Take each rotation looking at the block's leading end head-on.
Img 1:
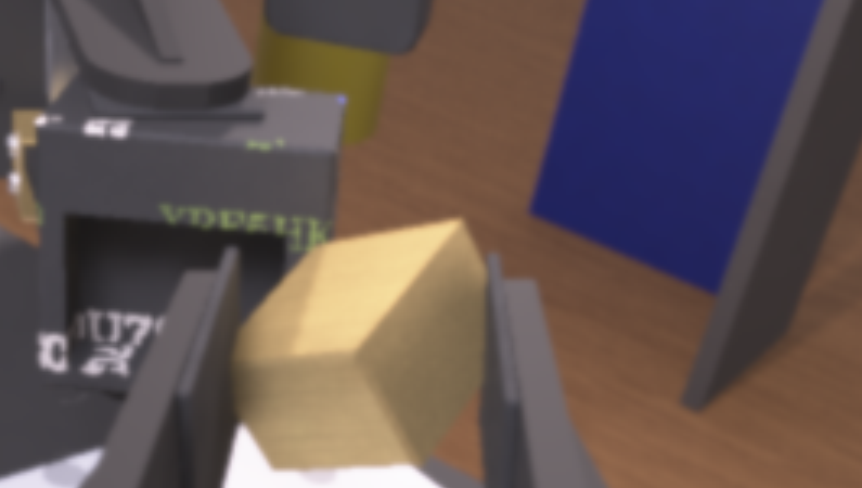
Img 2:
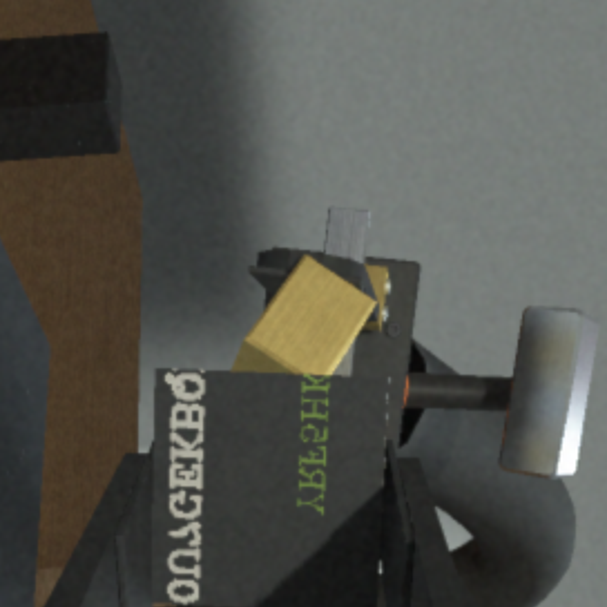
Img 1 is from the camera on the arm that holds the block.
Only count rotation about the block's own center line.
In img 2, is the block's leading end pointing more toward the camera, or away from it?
Toward
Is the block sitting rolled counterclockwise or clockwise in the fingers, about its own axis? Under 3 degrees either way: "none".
Clockwise
